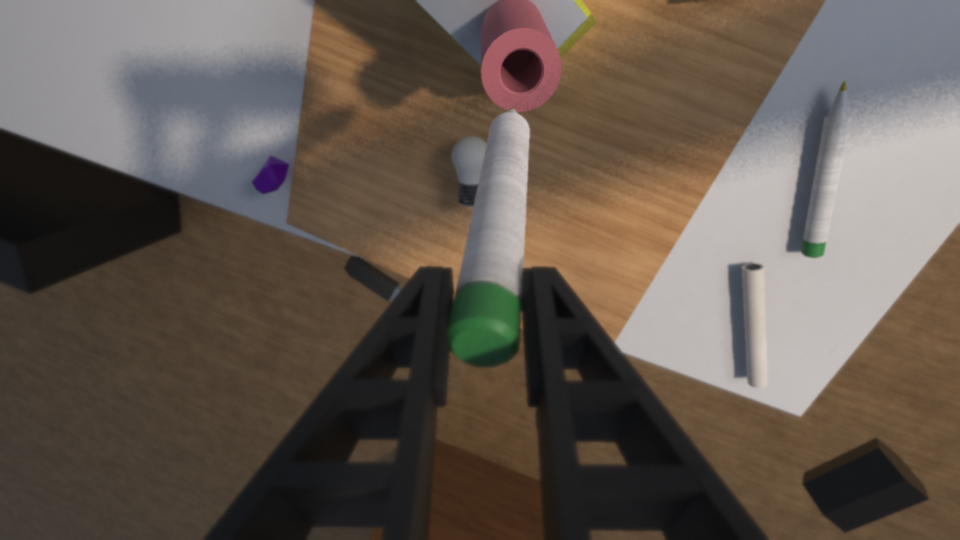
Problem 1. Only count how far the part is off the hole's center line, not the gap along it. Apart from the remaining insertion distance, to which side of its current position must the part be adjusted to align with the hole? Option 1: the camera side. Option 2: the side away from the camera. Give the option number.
1
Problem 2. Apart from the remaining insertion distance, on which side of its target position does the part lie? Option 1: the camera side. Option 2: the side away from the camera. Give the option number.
2
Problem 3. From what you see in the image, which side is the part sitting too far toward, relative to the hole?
The left
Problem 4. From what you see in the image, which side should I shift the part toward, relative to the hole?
The right
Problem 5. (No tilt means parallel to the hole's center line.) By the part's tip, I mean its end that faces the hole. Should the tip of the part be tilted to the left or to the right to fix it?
The tip should be tilted to the left.
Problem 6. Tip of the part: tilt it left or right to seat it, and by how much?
Left by 6°
